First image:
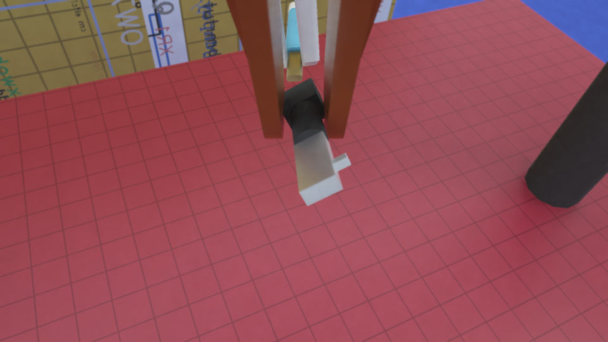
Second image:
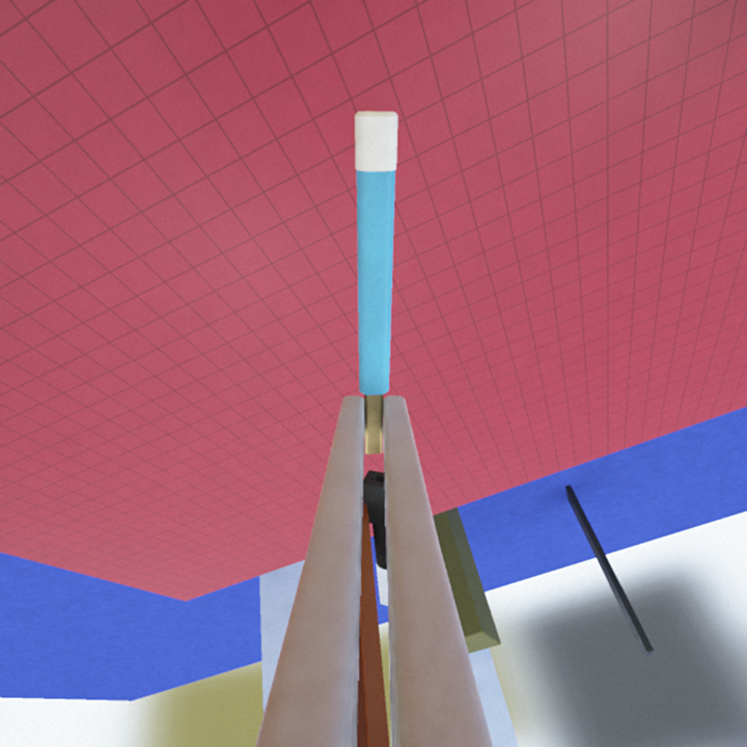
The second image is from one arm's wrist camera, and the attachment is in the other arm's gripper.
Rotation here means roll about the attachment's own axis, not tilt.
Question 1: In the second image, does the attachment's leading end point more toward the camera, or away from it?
Toward
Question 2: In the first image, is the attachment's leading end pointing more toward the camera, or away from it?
Away
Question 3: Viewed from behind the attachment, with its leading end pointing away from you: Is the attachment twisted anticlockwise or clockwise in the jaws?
Anticlockwise
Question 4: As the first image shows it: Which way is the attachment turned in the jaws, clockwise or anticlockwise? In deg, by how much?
Anticlockwise, 27°
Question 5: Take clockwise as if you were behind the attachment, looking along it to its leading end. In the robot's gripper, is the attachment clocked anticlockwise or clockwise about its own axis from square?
Anticlockwise
